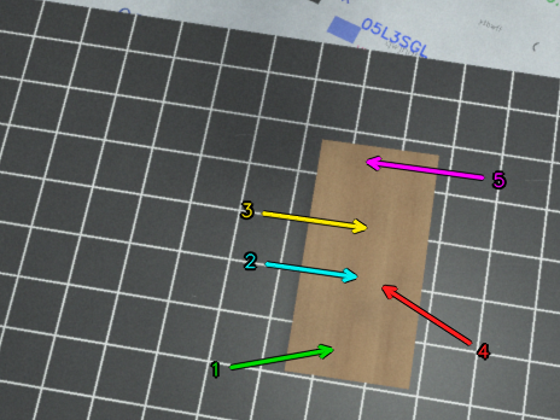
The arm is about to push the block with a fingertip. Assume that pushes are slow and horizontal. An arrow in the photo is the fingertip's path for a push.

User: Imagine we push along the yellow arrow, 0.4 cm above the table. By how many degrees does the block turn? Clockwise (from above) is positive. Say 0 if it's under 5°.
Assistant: 28
